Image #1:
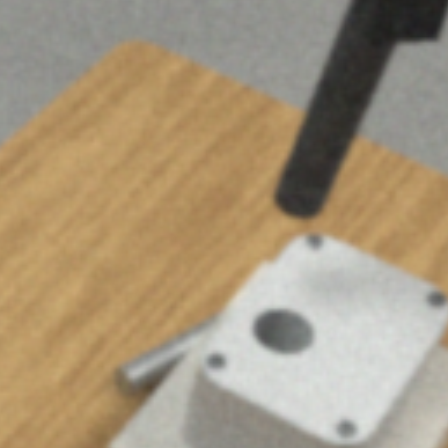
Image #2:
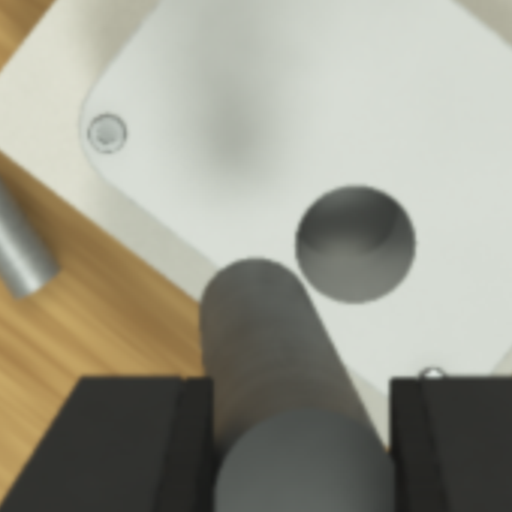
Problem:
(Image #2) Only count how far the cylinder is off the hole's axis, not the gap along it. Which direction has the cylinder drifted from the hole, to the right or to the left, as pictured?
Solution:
It has drifted to the left.
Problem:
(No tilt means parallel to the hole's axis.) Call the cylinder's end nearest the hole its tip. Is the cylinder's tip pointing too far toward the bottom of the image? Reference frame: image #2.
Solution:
Yes
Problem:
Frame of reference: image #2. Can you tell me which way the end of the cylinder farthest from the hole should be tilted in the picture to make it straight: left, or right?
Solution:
Left
